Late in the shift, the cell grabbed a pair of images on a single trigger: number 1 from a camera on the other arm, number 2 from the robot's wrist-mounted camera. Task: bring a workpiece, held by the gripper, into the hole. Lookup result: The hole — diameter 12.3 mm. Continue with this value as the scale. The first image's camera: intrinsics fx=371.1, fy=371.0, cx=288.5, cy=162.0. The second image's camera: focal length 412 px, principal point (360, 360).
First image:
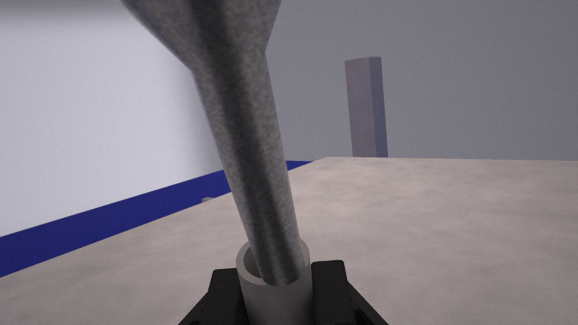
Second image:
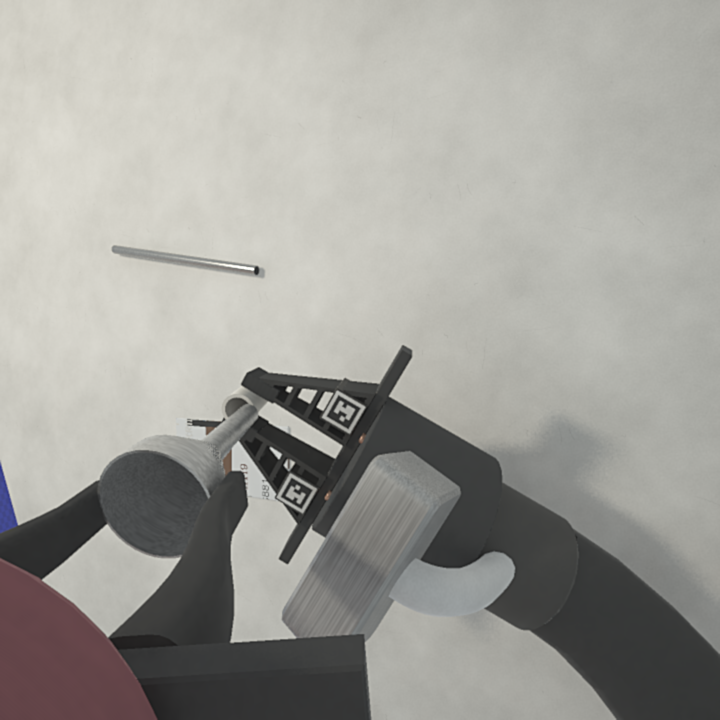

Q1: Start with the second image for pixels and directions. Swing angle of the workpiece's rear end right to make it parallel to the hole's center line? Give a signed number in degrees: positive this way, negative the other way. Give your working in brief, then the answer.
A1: Tip at (249, 413)
50 mm back along its center line: (194, 467)
If it were straight, that would be at (202, 459)
The difference has a component of 9.7 px left
At about 2.83 px/mm, that's 9.7 / 2.83 = 3.4 mm
Its rear end leans asin(3.4 / 50) = 4° that way, so its tip points right
Final answer: 4

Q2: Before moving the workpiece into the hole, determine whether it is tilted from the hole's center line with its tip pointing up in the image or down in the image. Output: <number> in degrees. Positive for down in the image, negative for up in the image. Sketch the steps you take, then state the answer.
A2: Tip at (249, 413)
50 mm back along its center line: (194, 467)
If it were straight, that would be at (202, 459)
The difference has a component of 8.5 px down in the image
At about 2.71 px/mm, that's 8.5 / 2.71 = 3.1 mm
Its rear end leans asin(3.1 / 50) = 4° that way, so its tip points up in the image
Final answer: -4

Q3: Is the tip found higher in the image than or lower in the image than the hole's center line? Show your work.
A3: Tip at (249, 413), hole at (237, 409)
Gap along the axis ≈ 2.2 mm
Pushed straight in, it lands at (250, 411)
Its miss has a component of 1.4 px down in the image
Scale that way ≈ 2.05 px/mm
Offset = 1.4 / 2.05 = 0.7 mm
Final answer: lower
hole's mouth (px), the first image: (272, 256)
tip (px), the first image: (282, 268)
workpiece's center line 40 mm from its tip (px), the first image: (228, 63)
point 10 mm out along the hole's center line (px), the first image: (266, 218)
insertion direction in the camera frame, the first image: [0.10, 0.86, 0.50]
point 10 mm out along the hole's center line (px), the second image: (230, 416)
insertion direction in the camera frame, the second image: [0.06, -0.19, 0.98]
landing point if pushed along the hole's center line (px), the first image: (283, 276)
